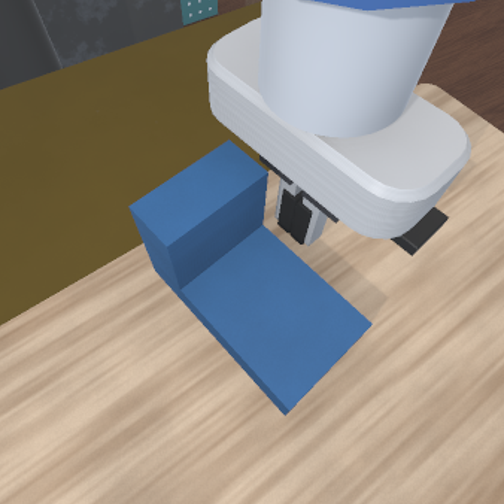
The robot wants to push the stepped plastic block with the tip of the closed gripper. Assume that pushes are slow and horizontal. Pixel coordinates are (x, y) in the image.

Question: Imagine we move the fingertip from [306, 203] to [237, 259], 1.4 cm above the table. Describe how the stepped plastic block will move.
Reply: It slides, and turns counterclockwise by about 10° (seen from above).
